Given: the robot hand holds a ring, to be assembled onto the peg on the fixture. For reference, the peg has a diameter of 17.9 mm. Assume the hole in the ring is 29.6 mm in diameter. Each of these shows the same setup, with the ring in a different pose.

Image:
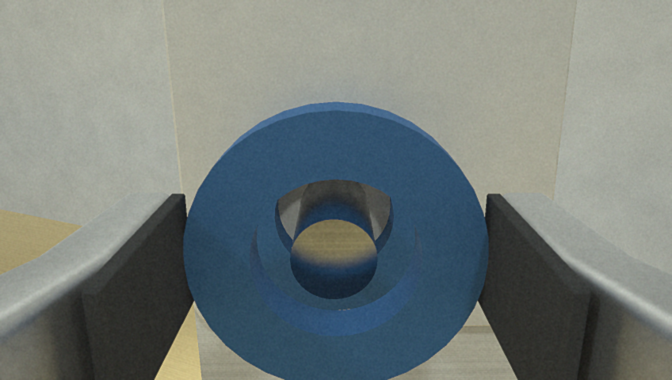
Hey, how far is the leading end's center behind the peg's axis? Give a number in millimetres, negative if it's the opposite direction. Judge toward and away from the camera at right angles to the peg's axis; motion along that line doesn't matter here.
-7
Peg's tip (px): (333, 260)
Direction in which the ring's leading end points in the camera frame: [0.00, -0.32, 0.95]

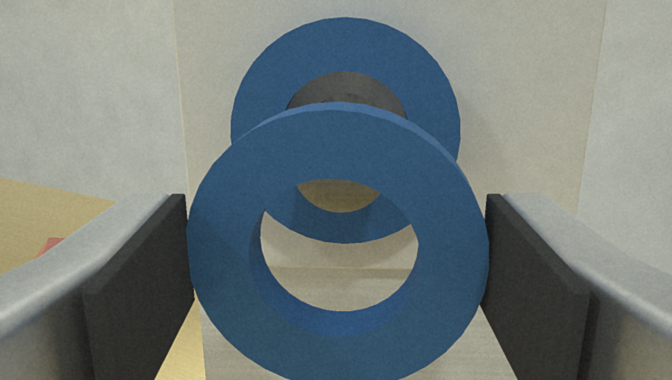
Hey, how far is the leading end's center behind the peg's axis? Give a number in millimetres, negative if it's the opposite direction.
14
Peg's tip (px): (340, 166)
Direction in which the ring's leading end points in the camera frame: [0.10, -0.30, 0.95]
